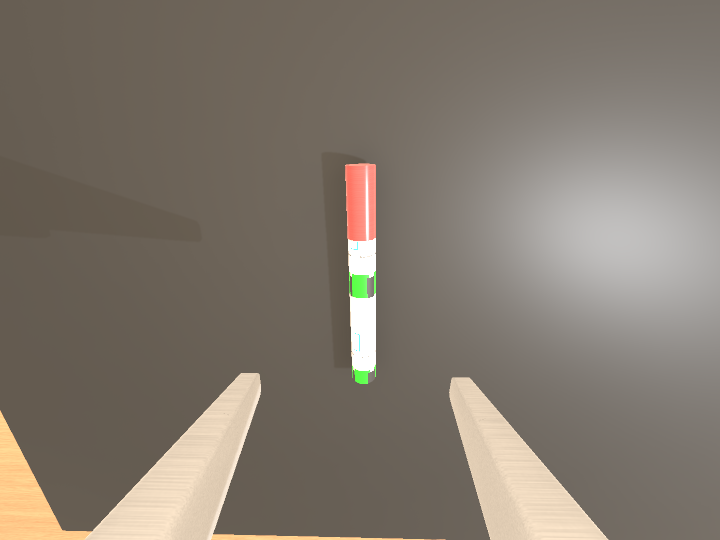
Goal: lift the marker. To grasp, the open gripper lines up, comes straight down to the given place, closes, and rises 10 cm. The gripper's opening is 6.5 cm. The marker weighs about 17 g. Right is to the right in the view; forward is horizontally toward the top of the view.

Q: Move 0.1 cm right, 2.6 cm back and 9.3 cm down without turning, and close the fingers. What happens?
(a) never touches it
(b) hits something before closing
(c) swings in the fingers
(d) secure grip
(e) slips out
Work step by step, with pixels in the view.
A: Open fingertips: (309, 312) and (410, 314)
Their height above the table: 0.7 cm
Way in: clear.
The fingers overlap it by 0.9 cm from their tips.
Width at the pads: 1.5 cm
Once gripped, the pads press on it head-on.
Weight: about 17 g
Center of mass: (362, 283), 2.2 cm horizontally from the middle of where it's gripped
The pads can hold that.
Answer: d
